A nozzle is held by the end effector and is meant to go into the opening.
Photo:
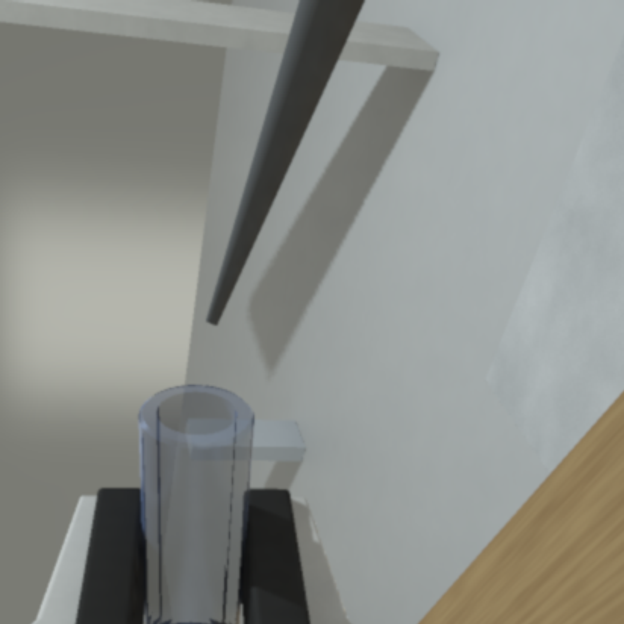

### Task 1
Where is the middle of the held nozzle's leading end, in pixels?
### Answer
[211, 323]

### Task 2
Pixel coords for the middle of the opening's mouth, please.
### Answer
[196, 412]

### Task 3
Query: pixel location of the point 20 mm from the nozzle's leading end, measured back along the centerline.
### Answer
[299, 87]

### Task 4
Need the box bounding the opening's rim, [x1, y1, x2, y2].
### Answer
[156, 391, 236, 435]

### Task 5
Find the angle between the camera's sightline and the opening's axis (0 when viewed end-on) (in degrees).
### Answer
58°

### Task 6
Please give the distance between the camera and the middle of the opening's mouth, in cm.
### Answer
8.5 cm

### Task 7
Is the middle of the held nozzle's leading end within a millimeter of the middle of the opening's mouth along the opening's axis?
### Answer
no

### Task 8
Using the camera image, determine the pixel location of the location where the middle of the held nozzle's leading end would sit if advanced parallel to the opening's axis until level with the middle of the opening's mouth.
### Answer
[207, 439]

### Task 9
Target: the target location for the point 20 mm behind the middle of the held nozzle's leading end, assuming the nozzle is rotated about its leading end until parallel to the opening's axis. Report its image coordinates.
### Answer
[219, 69]

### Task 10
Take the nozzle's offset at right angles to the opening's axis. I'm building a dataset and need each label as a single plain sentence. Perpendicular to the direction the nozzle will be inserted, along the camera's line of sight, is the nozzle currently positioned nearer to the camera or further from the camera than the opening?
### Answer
It is positioned nearer to the camera.

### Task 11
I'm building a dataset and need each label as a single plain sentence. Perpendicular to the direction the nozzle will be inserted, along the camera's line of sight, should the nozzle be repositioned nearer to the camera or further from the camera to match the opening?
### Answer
It should be repositioned further from the camera.

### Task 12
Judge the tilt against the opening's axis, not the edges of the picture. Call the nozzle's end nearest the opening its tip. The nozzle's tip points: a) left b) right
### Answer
a

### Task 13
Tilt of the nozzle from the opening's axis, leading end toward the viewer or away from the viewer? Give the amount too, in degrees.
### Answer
toward, 22°

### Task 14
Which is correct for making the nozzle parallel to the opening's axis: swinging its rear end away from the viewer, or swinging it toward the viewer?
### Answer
toward

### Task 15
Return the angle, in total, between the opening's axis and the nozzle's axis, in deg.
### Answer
29°
